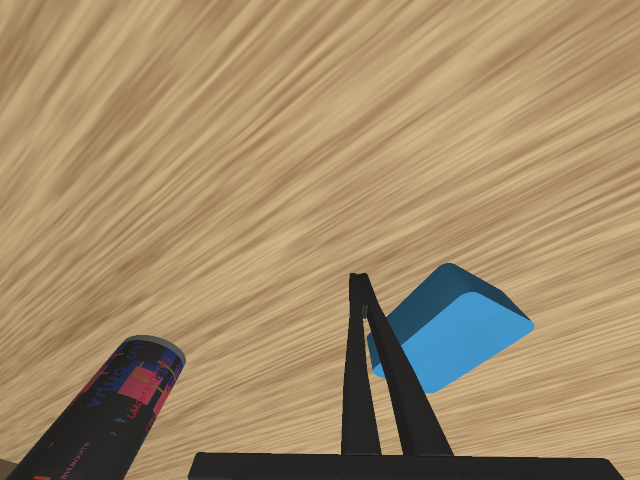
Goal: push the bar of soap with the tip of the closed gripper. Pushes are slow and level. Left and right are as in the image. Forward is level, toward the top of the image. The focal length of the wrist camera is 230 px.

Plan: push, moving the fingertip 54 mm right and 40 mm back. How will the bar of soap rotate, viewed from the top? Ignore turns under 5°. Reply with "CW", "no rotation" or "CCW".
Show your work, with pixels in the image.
The push goes from (357, 279) to (427, 322).
In the image, it goes mostly right.
The center of mass is at (438, 333). Projected to the push's height, it's at (432, 323).
The push's line passes through the center of mass.
Pushing right, through the center of mass, slides it with almost no turn.
Answer: no rotation

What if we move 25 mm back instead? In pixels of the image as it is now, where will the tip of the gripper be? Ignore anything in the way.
(355, 307)

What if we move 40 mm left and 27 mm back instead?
(298, 308)
